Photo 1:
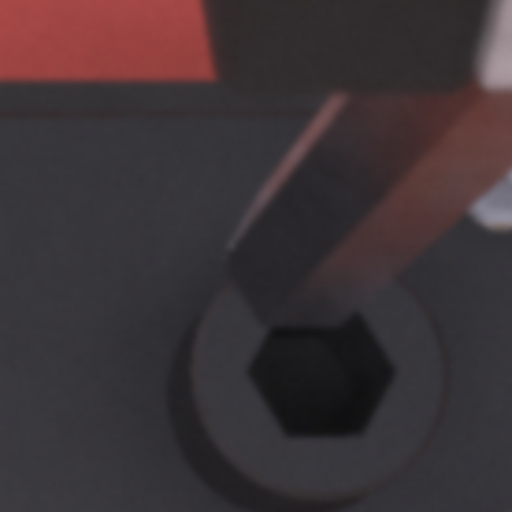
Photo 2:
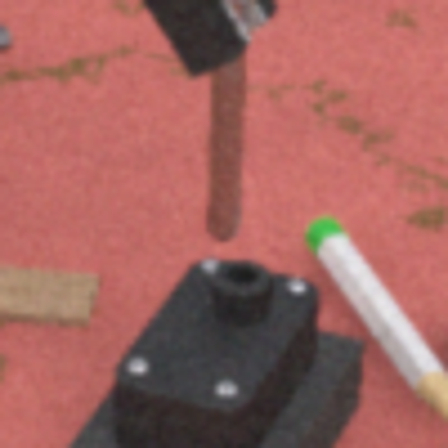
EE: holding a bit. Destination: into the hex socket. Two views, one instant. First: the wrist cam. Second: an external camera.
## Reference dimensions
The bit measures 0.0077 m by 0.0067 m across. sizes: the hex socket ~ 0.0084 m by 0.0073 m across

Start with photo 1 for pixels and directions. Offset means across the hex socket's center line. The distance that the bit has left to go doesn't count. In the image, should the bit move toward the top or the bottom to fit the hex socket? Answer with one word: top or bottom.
bottom
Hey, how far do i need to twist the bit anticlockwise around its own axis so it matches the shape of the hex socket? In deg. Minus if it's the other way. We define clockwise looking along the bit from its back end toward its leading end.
0
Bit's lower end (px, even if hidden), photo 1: (295, 263)
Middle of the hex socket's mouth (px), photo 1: (321, 371)
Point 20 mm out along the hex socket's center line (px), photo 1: (409, 298)
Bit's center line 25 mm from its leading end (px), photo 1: (417, 130)
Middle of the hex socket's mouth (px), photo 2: (241, 275)
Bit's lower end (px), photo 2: (223, 234)
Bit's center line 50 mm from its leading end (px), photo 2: (229, 38)
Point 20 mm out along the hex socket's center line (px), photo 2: (244, 201)
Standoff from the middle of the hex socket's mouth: 0.0128 m
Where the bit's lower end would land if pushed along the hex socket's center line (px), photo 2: (221, 281)
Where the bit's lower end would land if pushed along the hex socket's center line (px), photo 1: (250, 313)
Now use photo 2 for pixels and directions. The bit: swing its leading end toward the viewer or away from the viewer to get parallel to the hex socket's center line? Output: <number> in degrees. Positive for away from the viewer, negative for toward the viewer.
0
